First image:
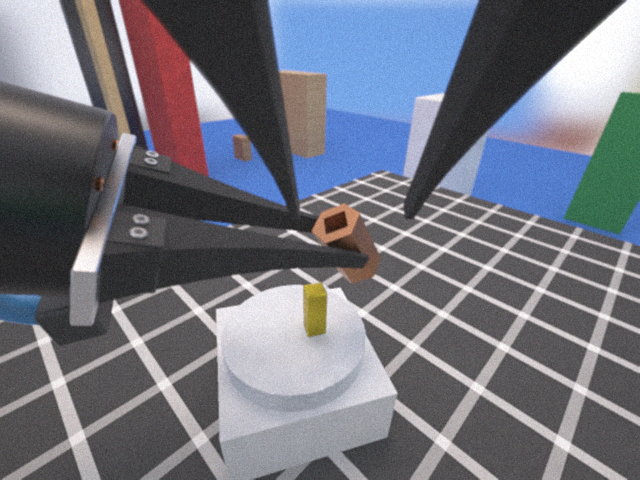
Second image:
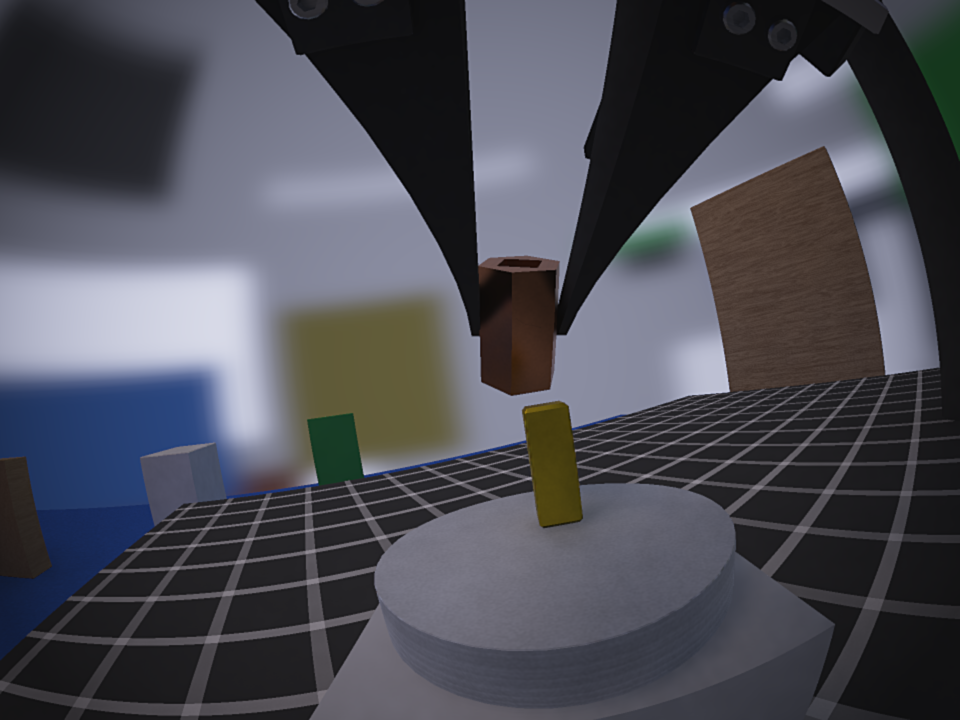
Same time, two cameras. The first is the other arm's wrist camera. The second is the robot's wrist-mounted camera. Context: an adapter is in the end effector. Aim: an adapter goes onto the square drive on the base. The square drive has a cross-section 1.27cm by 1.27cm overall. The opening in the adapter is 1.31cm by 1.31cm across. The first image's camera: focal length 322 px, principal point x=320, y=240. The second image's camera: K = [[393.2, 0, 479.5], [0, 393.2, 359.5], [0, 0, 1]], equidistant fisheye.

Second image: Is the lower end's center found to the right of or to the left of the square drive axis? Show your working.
Lower end at x=518, y=377, square drive at x=543, y=404
Gap along the axis ≈ 9.1 mm
Pushed straight on, it lands at x=522, y=401
Its miss has a component of 20.2 px to the left
Scale that way ≈ 3.06 px/mm
Offset = 20.2 / 3.06 = 6.6 mm
=> left

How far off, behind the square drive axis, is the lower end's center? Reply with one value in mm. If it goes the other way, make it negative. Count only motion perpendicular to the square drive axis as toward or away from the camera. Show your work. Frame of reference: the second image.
The second image: lower end at x=518, y=377, square drive at x=543, y=404
The first image: lower end at x=359, y=265, square drive at x=315, y=288
Let g be the gap along the axis, d the offset away from the second image's camera, and s the offset to the right in the second image
s ≈ -6.6 mm
In the second image it looks 11.2 mm out along the axis: 1.0 g + 0.07 d = 11.2
In the first image it looks 28.1 mm across the axis (right is positive): 0.98 d + 0.22 s = 28.1
Solving: g = 9.1 mm, d = 30.2 mm
=> 30.2

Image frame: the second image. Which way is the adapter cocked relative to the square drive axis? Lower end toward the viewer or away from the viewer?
away

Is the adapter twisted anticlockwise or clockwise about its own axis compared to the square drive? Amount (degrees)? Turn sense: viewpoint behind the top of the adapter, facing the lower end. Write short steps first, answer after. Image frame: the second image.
Across its lower end, its midline runs from x=485, y=373 to x=552, y=380
Matched to the square drive, that would run from x=484, y=377 to x=552, y=376
So it's rolled about 14° clockwise
=> clockwise, 14 degrees

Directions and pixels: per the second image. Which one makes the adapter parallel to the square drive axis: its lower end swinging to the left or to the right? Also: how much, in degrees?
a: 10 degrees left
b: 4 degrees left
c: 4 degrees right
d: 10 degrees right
d

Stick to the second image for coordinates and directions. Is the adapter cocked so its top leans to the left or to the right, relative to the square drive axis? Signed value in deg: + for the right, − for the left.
10

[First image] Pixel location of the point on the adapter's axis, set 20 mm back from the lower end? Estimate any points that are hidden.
x=348, y=246

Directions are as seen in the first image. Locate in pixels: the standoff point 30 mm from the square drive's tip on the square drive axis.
x=315, y=247

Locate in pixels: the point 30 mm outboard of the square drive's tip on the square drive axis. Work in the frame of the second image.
x=526, y=302

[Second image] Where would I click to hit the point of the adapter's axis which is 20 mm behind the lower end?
x=519, y=325

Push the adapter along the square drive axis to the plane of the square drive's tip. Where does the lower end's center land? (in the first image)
x=358, y=276

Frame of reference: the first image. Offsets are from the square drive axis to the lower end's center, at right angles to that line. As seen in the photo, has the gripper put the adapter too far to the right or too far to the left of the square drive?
It has put it too far to the right.

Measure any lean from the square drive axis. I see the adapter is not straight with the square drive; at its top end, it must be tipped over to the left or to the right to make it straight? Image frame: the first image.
It must be tipped to the right.

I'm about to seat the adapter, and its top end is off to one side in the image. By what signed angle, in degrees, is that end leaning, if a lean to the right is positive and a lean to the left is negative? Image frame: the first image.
-23°

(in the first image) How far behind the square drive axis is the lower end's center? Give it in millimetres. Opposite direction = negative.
15.5

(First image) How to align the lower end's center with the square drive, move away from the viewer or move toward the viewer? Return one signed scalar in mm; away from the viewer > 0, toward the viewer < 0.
-15.5
